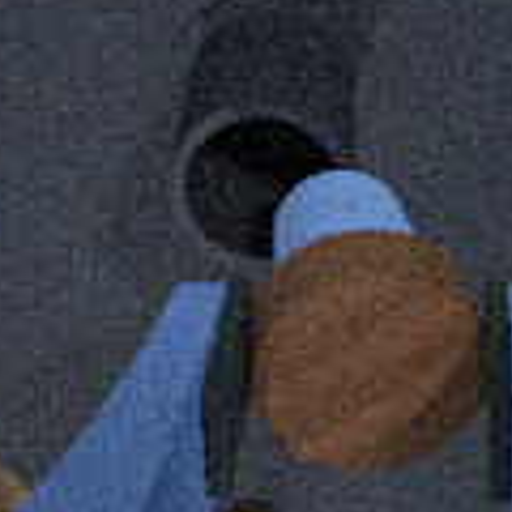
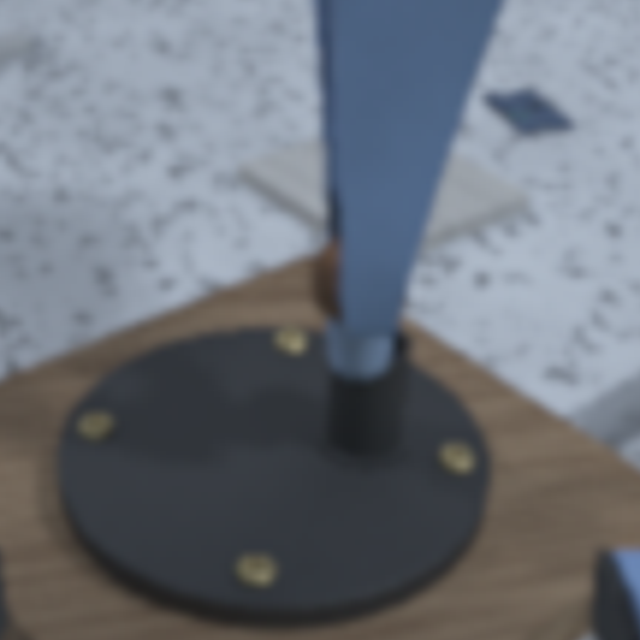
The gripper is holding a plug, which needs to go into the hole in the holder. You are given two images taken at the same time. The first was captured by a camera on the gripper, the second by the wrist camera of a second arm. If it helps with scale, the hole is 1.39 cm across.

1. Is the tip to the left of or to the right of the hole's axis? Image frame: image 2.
Left
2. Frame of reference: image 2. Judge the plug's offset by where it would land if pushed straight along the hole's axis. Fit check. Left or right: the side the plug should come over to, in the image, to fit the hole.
Right
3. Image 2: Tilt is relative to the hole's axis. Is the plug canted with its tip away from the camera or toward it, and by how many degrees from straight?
Tip away from the camera, 7°
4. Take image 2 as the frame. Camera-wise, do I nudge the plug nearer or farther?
farther
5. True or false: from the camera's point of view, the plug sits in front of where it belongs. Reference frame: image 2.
True
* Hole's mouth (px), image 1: (262, 189)
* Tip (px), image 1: (339, 227)
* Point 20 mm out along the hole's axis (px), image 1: (253, 301)
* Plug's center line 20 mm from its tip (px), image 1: (367, 357)
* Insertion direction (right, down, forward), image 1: [-0.06, -0.35, 0.93]
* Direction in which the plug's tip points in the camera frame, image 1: [-0.16, -0.41, 0.90]
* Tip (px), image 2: (359, 357)
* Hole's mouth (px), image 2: (371, 341)
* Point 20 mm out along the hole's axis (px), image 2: (379, 256)
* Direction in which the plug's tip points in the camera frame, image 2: [-0.01, 0.74, 0.67]
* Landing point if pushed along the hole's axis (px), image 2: (359, 361)
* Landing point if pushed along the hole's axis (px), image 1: (338, 223)
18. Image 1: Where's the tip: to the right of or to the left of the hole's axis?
Right
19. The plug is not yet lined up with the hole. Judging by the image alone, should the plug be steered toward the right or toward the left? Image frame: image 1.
Toward the left
